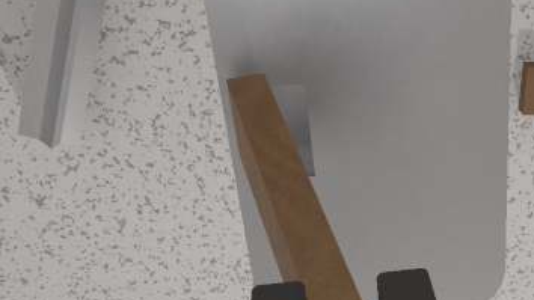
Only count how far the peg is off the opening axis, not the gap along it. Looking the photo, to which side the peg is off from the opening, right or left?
Left
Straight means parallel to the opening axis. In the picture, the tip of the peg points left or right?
left
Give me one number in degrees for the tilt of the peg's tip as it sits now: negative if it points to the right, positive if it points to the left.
+14°
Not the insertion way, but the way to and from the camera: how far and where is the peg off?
5.5 mm too close to the camera
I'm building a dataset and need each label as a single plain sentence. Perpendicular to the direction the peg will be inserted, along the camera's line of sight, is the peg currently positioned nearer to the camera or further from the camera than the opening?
It is positioned nearer to the camera.
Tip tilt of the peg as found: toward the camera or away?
As found, the tip is tilted 11° toward the camera.
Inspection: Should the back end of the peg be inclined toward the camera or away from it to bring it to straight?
The back end should be inclined 11° toward the camera.
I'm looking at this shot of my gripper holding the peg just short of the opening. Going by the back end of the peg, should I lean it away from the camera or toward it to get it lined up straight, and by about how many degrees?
Toward the camera, 11°
